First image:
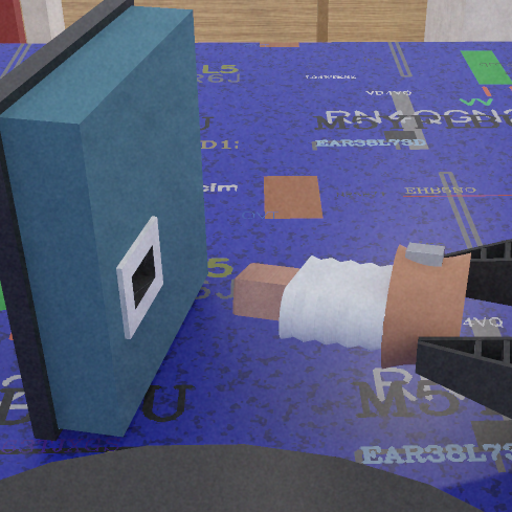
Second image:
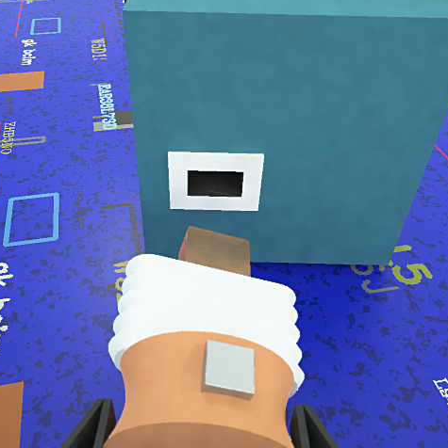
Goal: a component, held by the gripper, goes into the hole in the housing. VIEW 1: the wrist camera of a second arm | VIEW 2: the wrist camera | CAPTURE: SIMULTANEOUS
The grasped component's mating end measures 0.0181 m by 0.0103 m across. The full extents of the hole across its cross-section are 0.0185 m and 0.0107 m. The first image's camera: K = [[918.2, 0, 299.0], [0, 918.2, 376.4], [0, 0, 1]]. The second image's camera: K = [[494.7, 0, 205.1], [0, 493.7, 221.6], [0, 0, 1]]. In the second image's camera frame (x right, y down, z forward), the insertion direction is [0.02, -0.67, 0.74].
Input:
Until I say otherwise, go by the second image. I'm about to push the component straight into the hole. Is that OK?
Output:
No. Roll the component 15° anticlockwise, as seen from its back end. Then slide it straight in.
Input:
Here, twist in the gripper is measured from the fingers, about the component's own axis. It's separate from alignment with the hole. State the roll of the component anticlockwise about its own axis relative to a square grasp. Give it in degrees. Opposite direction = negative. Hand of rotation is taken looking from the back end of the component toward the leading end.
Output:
-15
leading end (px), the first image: (241, 287)
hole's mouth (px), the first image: (144, 276)
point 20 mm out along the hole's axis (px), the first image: (212, 284)
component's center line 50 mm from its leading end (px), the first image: (419, 310)
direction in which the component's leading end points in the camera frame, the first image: [-0.98, -0.14, 0.16]
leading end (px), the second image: (214, 244)
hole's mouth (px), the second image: (214, 184)
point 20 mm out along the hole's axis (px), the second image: (214, 224)
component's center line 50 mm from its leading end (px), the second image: (205, 407)
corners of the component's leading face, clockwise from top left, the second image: (190, 225), (247, 240), (236, 262), (181, 248)
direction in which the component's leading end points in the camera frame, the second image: [0.05, -0.67, 0.74]
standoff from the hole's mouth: 28.5 mm
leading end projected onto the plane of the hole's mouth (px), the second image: (214, 184)
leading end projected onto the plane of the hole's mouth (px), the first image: (144, 277)
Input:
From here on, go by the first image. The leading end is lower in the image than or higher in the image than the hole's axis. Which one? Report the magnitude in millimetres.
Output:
lower, 0.2 mm
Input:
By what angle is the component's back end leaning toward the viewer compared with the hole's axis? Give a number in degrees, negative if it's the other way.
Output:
1
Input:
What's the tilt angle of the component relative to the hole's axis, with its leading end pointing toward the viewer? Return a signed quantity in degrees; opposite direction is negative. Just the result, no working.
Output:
-1
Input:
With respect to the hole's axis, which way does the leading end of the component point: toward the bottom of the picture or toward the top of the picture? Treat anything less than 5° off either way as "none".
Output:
none
